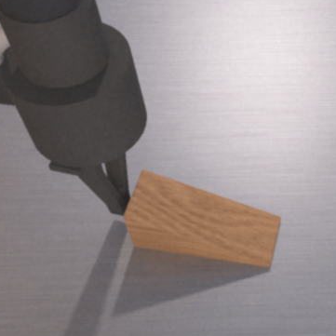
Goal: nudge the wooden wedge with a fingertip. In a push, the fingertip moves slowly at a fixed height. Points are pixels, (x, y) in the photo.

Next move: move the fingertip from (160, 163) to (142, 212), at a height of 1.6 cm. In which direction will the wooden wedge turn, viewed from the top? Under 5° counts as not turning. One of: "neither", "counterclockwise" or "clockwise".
counterclockwise
